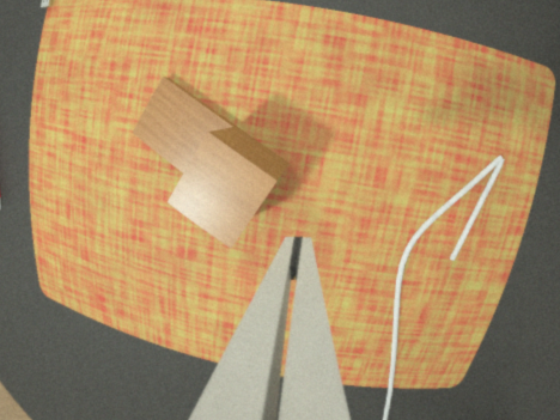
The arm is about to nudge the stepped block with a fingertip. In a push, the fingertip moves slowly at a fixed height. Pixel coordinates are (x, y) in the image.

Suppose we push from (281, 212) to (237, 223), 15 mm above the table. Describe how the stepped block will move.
It slides, and turns clockwise by about 15° (seen from above).
